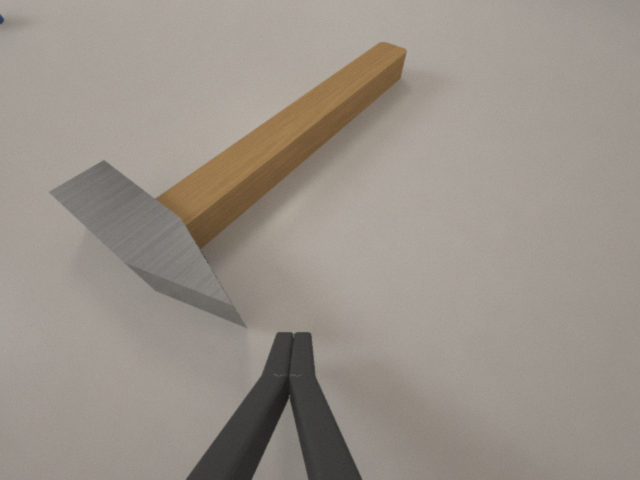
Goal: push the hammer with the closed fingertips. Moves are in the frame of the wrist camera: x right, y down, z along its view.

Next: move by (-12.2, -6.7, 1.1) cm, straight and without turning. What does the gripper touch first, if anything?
The hammer

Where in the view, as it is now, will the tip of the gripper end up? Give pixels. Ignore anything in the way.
(27, 189)
